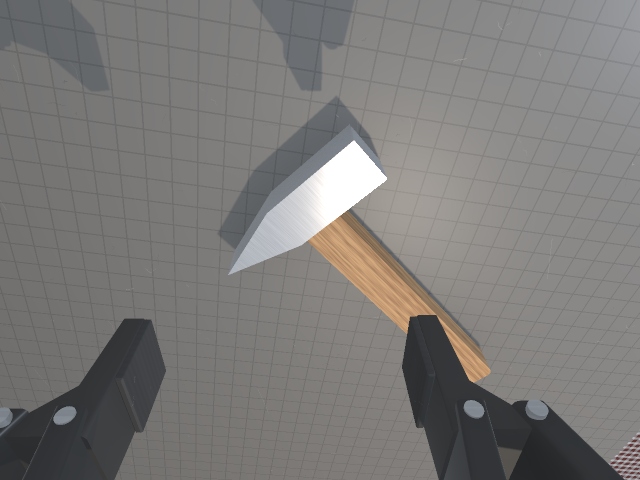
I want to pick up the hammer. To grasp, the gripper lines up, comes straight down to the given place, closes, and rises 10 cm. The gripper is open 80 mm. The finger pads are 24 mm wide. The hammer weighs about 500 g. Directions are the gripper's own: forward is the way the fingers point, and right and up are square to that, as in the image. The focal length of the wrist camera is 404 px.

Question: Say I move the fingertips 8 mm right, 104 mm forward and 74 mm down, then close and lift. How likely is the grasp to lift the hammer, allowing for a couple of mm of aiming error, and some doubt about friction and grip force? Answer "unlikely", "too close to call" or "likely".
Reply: unlikely

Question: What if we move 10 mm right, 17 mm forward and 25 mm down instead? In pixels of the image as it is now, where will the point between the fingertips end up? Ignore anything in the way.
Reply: [312, 356]

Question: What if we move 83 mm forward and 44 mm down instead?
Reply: [295, 289]

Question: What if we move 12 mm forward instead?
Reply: [285, 319]

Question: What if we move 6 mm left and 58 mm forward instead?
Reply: [277, 247]
